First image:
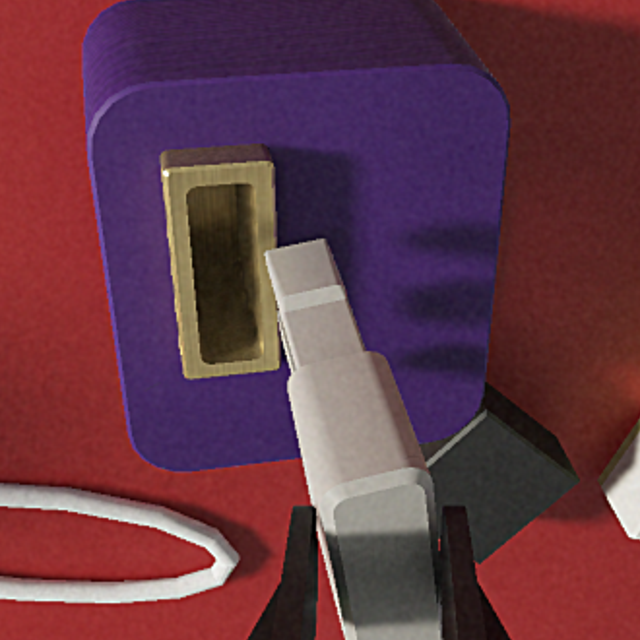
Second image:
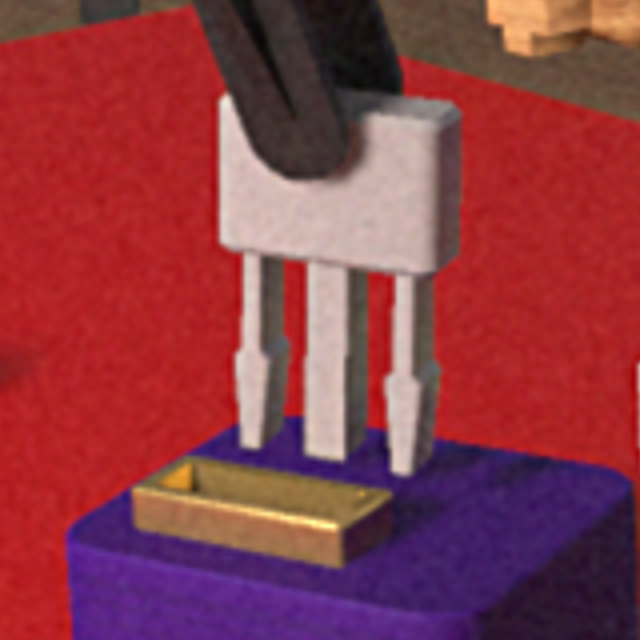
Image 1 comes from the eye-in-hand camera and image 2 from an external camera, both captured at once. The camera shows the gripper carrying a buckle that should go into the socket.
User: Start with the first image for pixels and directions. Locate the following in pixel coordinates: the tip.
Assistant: [308, 317]

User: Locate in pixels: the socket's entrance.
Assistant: [226, 278]

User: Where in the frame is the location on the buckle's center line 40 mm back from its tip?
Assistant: [382, 557]

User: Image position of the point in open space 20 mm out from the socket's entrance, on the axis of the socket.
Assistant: [248, 373]

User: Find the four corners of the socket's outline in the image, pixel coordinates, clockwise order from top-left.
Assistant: [185, 187], [255, 181], [264, 358], [201, 365]

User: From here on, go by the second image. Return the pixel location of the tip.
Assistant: [336, 449]

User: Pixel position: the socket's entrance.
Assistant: [260, 488]

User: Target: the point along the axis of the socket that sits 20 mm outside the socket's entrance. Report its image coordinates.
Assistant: [250, 327]

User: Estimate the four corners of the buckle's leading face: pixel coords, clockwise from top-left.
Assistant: [241, 445], [265, 424], [432, 453], [410, 475]

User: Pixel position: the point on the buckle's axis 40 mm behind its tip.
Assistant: [339, 128]

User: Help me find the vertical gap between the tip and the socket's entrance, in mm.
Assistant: 2.5 mm

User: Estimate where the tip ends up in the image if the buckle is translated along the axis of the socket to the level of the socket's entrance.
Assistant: [337, 469]

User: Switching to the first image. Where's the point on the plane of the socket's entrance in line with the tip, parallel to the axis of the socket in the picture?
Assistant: [305, 306]

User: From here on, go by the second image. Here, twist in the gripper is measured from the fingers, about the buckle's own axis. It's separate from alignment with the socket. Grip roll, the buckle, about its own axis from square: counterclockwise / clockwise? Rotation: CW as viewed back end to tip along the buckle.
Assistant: counterclockwise

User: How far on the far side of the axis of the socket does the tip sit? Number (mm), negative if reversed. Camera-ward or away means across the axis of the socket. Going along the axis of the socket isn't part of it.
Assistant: 5.3

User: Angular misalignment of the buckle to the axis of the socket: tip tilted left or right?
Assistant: left

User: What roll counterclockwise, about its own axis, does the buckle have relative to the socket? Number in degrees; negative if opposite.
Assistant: 8

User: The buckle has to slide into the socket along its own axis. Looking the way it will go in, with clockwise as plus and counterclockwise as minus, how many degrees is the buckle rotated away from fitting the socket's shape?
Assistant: -8°

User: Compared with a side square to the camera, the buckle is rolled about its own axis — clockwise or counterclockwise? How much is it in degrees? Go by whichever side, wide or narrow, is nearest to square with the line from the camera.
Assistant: clockwise, 22 degrees

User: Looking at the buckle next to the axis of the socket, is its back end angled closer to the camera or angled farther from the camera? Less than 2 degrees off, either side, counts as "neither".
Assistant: neither

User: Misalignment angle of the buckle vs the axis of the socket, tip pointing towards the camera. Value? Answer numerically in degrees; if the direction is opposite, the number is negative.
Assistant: -1
